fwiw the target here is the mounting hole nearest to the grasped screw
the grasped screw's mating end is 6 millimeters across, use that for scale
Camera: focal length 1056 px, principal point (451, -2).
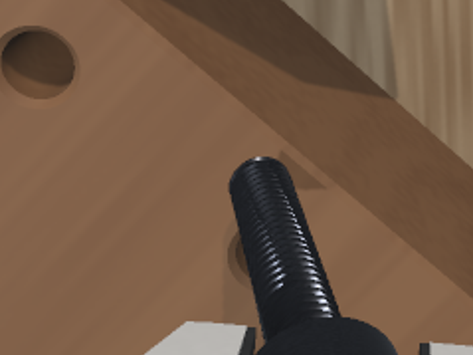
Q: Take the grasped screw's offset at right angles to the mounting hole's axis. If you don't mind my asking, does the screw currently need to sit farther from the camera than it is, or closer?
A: farther
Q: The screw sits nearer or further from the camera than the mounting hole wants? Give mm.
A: Nearer, 10 mm.
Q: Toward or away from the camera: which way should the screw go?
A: Away from the camera
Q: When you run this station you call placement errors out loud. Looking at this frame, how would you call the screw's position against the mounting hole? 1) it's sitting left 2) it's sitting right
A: 1
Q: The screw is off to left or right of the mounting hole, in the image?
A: Left
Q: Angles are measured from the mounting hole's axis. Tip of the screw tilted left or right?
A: Left
